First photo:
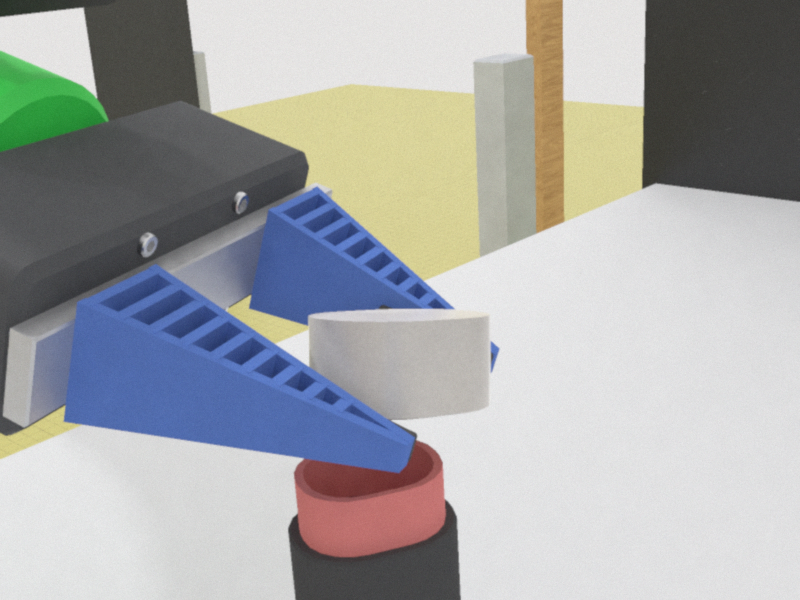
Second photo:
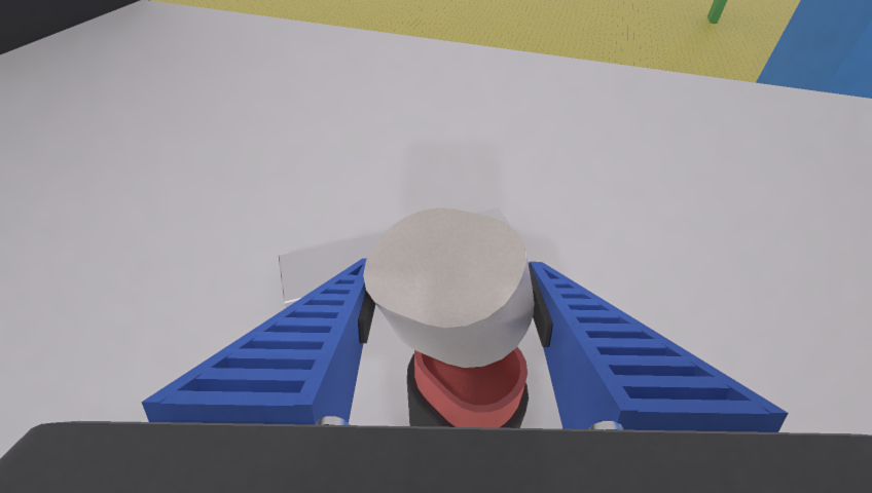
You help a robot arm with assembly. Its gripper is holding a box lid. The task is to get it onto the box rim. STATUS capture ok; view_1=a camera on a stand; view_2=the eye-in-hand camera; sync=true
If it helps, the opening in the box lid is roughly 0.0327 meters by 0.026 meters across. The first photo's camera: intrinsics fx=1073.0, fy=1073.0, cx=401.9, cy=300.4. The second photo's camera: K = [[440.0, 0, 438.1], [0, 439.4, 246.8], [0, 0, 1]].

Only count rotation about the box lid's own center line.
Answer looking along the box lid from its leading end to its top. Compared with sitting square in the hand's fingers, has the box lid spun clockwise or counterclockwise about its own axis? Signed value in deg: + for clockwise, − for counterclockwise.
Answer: -29

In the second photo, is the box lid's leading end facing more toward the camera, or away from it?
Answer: away

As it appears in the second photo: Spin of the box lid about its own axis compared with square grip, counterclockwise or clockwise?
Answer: clockwise

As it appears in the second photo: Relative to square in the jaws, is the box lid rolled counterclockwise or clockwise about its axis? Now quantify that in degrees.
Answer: clockwise, 29°

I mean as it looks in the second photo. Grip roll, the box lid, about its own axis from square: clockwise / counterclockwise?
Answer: clockwise
